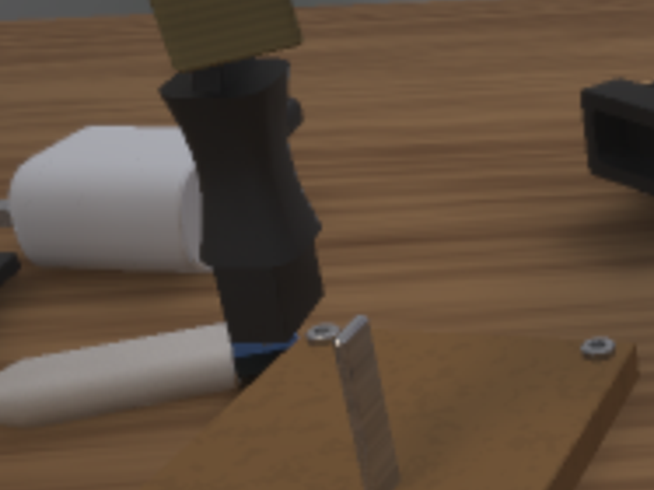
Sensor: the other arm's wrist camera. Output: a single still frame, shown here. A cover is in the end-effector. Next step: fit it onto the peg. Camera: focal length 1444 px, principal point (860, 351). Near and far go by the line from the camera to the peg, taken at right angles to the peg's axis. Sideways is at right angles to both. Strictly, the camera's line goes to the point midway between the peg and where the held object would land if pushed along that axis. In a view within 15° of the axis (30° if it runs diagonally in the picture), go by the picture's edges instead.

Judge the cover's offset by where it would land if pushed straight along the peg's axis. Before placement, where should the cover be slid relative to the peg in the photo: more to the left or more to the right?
It should be slid more to the right.

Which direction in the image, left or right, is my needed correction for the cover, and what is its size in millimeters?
Right, 9.2 mm

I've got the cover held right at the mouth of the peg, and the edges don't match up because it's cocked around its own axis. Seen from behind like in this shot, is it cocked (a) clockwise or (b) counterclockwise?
b

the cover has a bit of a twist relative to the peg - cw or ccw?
ccw
